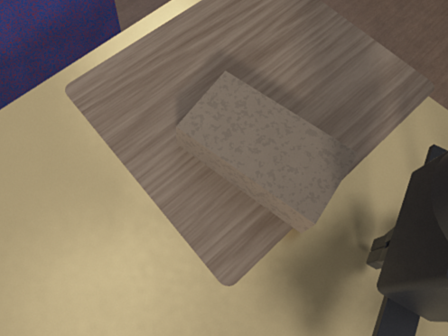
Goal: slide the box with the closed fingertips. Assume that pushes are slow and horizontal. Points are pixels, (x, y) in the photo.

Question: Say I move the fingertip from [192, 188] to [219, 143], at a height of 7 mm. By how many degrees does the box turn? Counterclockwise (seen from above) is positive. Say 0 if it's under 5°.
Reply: -22

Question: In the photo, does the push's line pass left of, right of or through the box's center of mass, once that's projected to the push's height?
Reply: Left of it

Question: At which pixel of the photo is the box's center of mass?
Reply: [261, 148]
